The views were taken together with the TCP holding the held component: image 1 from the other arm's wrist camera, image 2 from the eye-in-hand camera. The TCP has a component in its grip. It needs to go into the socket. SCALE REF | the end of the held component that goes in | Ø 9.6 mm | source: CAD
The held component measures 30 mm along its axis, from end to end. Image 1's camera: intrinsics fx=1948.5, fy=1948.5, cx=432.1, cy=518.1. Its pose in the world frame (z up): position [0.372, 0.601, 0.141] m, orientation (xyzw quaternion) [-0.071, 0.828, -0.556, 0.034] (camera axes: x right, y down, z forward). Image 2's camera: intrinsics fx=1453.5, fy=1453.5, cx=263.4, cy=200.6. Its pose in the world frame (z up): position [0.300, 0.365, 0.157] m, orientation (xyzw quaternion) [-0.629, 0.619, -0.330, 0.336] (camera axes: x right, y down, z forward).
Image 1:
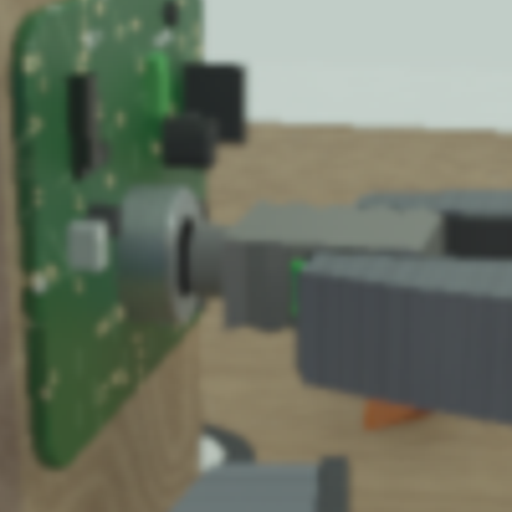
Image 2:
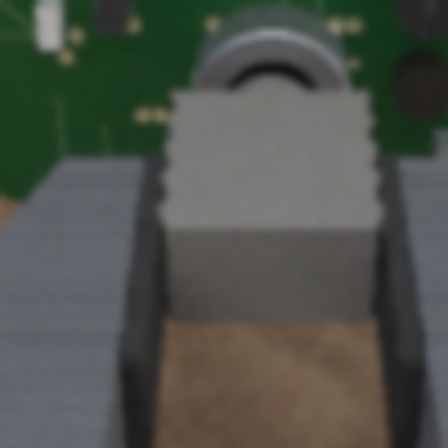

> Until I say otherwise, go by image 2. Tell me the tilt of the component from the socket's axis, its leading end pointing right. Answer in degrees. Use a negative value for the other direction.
0
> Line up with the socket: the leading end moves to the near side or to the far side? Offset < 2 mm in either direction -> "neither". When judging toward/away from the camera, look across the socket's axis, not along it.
neither
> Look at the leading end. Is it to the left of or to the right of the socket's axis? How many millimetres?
left, 0.2 mm
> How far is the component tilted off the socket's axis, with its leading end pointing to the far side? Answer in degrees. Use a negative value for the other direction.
0
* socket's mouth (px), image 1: x=186, y=257
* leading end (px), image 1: x=197, y=260
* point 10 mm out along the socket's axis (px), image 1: x=263, y=261
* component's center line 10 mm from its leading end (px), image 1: x=274, y=265
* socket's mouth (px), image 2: x=271, y=103
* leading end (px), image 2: x=270, y=112
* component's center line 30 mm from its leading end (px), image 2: x=271, y=276
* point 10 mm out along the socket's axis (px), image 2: x=272, y=151
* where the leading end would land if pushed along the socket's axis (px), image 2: x=270, y=105
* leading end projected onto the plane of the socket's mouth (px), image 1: x=186, y=260
